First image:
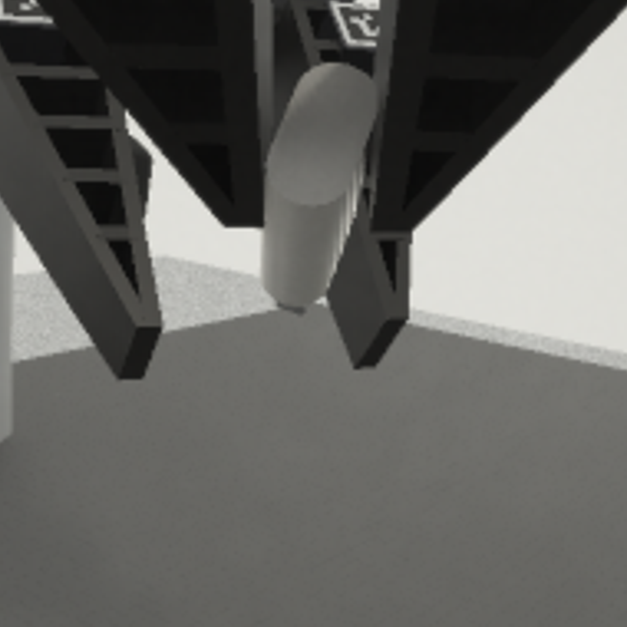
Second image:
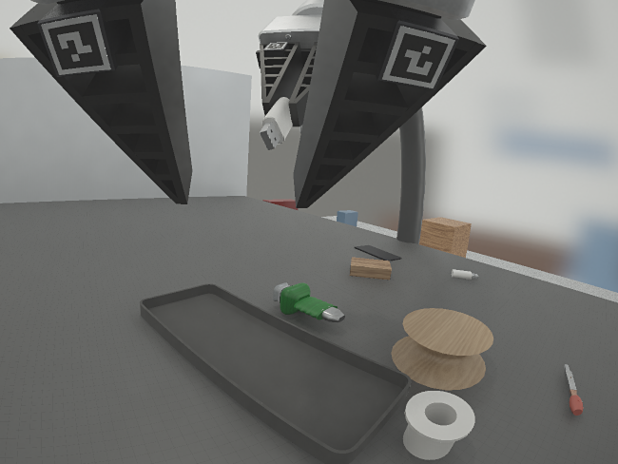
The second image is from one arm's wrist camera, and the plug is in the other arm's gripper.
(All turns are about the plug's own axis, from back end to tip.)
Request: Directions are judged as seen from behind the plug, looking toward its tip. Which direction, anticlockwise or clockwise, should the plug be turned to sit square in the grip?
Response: anticlockwise

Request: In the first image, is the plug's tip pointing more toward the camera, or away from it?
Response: away
